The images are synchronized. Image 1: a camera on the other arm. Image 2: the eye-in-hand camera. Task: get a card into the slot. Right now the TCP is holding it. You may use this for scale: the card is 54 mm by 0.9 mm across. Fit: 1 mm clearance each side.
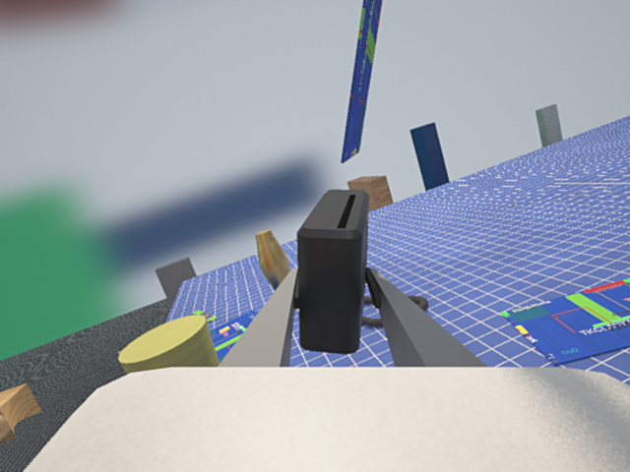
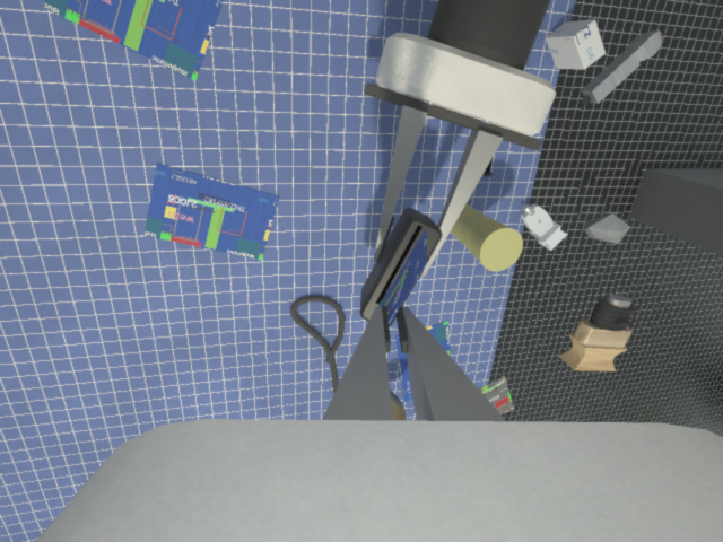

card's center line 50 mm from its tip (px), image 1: (373, 9)
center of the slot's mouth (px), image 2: (398, 265)
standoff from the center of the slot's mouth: 21.2 mm
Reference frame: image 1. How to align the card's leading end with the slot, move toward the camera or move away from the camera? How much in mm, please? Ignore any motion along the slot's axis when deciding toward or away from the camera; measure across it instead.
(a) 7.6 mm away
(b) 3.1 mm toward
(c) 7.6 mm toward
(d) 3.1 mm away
d
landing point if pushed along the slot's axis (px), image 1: (350, 210)
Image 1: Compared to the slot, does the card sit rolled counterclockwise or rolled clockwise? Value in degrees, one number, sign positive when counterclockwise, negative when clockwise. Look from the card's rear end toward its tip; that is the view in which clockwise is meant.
-2
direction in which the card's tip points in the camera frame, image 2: [0.14, -0.24, 0.96]
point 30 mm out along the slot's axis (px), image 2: (401, 279)
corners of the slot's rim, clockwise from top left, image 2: (418, 224), (422, 226), (379, 304), (375, 302)
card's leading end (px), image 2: (401, 269)
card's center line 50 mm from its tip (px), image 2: (395, 295)
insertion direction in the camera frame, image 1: [0.01, 0.95, 0.31]
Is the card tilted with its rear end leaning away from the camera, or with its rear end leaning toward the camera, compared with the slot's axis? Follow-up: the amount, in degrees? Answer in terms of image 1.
away, 1°
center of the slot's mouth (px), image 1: (348, 208)
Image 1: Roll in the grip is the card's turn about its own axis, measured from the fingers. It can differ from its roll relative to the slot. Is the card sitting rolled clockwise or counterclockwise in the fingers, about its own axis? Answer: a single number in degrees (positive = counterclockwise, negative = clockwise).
-29
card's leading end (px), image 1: (351, 156)
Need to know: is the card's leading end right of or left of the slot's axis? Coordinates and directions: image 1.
right
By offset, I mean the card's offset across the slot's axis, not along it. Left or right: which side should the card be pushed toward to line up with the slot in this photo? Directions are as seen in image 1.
left
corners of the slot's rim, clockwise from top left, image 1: (350, 194), (356, 194), (345, 228), (336, 228)
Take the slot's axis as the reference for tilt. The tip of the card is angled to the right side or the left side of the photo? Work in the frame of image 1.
It is angled to the left side.
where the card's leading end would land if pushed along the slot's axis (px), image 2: (398, 260)
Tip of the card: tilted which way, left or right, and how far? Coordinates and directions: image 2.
7° to the right
